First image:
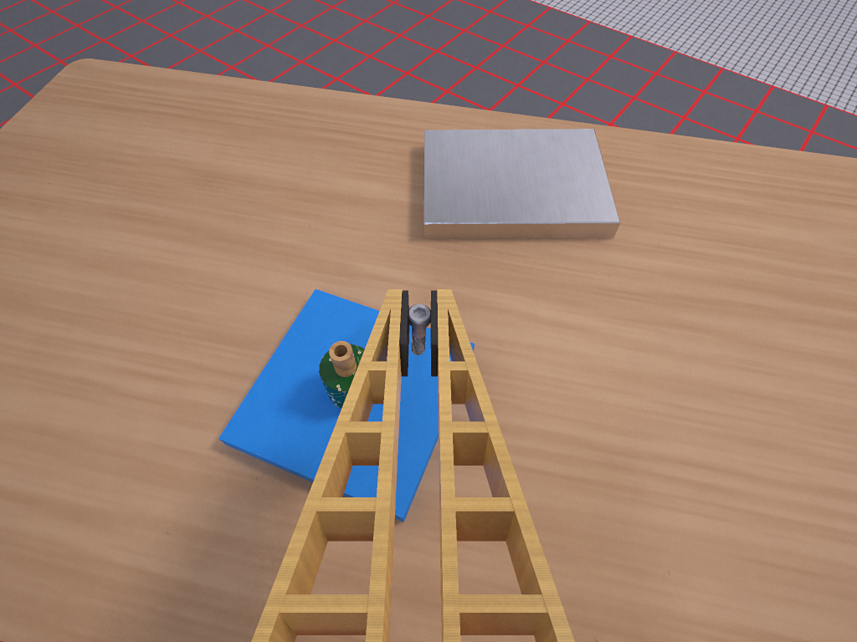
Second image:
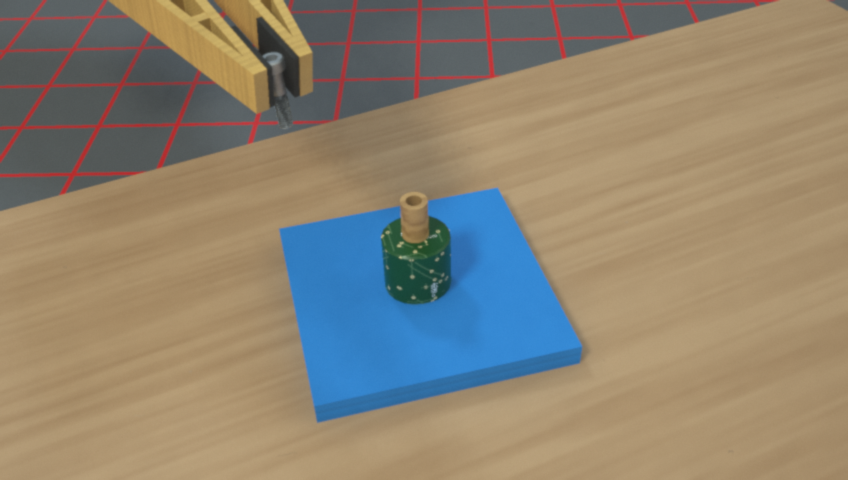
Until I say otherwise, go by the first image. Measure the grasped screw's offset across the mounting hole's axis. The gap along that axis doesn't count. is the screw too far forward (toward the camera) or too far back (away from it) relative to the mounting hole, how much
too far forward, 22.4 mm
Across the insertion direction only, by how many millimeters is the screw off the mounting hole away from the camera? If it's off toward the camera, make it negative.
-22.4 mm
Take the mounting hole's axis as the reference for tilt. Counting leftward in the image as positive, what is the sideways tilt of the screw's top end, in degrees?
-2°
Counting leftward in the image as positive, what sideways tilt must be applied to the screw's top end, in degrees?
2°
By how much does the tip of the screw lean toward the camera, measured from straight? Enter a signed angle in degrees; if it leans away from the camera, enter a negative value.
-2°
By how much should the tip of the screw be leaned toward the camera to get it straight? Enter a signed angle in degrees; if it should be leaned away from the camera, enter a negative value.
2°
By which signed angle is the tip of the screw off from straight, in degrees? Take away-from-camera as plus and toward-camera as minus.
+2°
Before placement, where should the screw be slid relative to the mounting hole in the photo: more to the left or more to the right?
It should be slid more to the left.
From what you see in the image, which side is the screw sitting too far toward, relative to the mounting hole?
The right
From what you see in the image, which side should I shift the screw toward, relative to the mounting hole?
The left
